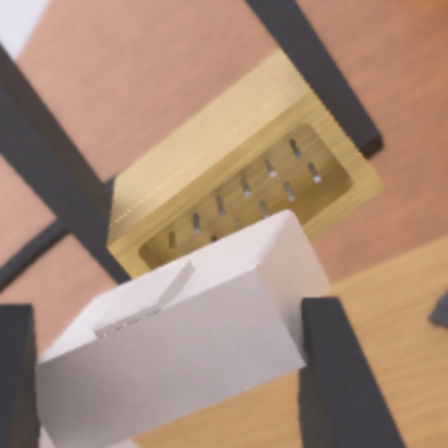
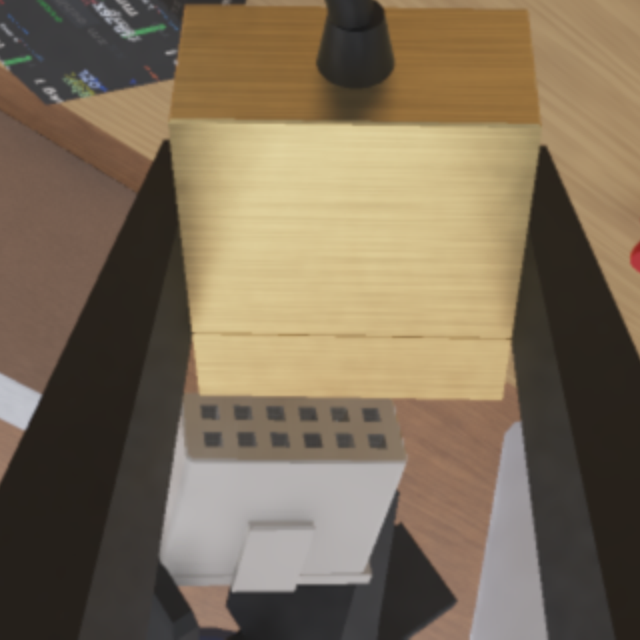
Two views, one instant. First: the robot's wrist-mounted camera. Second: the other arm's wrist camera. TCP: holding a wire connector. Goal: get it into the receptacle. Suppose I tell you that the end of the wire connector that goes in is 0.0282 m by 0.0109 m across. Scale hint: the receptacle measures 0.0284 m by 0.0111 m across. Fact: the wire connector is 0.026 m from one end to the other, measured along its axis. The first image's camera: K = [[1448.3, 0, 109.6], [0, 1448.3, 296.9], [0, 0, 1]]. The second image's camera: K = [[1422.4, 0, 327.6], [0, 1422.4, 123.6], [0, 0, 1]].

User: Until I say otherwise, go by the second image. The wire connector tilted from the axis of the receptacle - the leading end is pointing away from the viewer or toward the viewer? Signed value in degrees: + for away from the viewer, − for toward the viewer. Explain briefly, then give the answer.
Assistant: Leading end at (294, 426)
20 mm back along its center line: (264, 523)
If it were straight, that would be at (297, 509)
The difference has a component of 16.3 px toward the viewer
At about 6.7 px/mm, that's 16.3 / 6.7 = 2.4 mm
Its rear end leans asin(2.4 / 20) = 7° that way, so its leading end points away from the viewer
Answer: 7

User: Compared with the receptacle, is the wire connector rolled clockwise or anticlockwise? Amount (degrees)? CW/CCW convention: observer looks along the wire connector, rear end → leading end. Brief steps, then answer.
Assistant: Across its leading end, its midline runs from (182, 425) to (401, 428)
Matched to the receptacle, that would run from (182, 409) to (403, 443)
So it's rolled about 10° clockwise
Answer: 10° clockwise

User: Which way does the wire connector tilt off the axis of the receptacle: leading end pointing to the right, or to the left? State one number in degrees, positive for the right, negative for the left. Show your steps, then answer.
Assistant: Leading end at (294, 426)
20 mm back along its center line: (264, 523)
If it were straight, that would be at (297, 509)
The difference has a component of 32.6 px to the left
At about 7.43 px/mm, that's 32.6 / 7.43 = 4.4 mm
Its rear end leans asin(4.4 / 20) = 13° that way, so its leading end points to the right
Answer: 13

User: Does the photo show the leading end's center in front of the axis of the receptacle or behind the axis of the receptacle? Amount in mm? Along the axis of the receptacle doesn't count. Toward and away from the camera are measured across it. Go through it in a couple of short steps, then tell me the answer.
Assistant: The second image: leading end at (294, 426), receptacle at (351, 337)
The first image: leading end at (208, 293), receptacle at (244, 217)
Let g be the gap along the axis, d the offset away from the second image's camera, and s the offset to the right in the second image
s ≈ -7.0 mm
In the second image it looks 11.2 mm out along the axis: 0.59 g - 0.8 d - 0.03 s = 11.2
In the first image it looks 7.9 mm out along the axis: 0.25 g + 0.89 d - 0.38 s = 7.9
Solving: g = 19.3 mm, d = 0.5 mm
Answer: 0.5 mm behind

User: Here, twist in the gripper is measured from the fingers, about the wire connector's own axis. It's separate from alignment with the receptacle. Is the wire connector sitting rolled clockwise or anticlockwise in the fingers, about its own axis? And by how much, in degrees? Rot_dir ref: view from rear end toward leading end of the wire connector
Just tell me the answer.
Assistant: 28° anticlockwise
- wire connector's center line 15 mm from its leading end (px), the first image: (179, 336)
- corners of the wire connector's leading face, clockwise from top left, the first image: (90, 299), (291, 206), (333, 287), (131, 374)
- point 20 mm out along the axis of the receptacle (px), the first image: (254, 259)
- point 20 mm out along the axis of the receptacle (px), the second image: (350, 433)
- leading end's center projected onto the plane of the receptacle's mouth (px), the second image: (290, 334)
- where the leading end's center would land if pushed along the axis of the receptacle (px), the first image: (203, 251)
